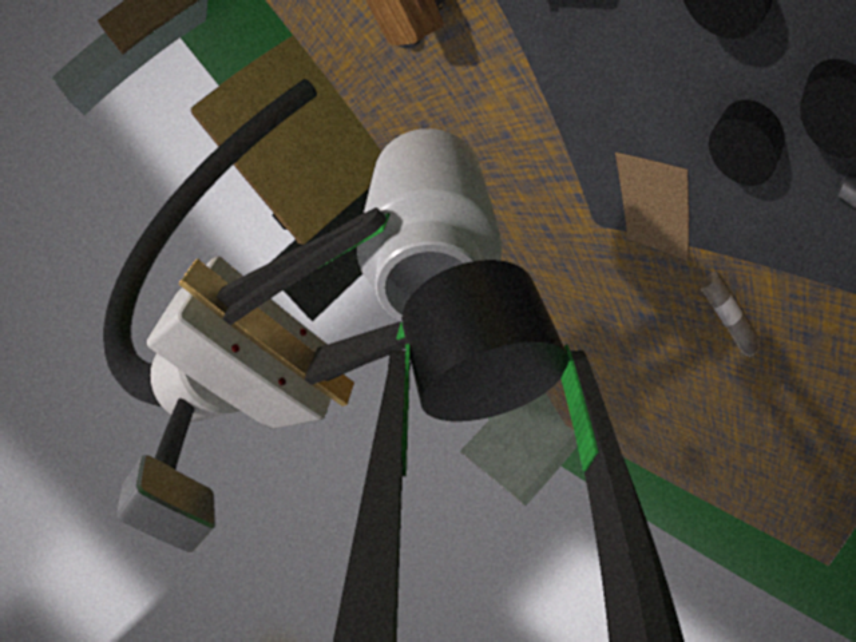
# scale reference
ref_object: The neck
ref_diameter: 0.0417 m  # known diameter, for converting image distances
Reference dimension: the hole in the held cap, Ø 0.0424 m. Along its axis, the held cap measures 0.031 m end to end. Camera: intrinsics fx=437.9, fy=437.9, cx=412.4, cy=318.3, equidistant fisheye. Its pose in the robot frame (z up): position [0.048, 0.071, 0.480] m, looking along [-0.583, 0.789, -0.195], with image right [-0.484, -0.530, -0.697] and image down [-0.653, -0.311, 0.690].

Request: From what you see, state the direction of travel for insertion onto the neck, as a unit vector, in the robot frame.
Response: [0.00, 0.78, -0.62]

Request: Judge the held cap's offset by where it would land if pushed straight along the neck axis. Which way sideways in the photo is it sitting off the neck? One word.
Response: right

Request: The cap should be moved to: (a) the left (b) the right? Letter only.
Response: a

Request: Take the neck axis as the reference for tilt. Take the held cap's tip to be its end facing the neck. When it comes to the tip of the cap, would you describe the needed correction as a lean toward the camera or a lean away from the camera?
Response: Away

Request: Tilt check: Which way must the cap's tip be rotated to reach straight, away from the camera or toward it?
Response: The tip must be rotated 12° away from the camera.

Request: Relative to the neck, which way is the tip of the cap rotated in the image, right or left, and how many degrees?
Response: Left, 11 degrees

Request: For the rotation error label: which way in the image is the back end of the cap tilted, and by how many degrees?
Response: Right, 11°

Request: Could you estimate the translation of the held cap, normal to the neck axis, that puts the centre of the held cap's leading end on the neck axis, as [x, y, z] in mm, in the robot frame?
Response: [1.2, 8.9, 11.1]

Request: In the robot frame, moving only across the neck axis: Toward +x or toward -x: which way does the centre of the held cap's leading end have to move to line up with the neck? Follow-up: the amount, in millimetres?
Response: +x, 1 mm

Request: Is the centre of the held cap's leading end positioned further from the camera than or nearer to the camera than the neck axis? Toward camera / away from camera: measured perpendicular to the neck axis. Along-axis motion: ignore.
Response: Nearer

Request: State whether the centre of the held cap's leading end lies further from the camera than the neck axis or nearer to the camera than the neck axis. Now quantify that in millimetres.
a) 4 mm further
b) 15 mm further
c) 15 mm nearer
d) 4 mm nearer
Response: d
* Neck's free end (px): (430, 289)
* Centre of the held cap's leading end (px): (469, 308)
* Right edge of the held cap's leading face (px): (533, 293)
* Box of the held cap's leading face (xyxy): [401, 259, 534, 347]
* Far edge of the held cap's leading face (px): (466, 345)
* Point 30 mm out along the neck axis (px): (430, 347)
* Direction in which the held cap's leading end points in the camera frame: [-0.20, -0.79, 0.59]

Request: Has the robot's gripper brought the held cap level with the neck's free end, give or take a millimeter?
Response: No
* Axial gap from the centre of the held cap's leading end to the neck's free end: 17 mm
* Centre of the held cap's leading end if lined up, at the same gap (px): (430, 320)
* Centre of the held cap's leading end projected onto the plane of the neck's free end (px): (465, 277)
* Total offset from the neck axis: 14 mm
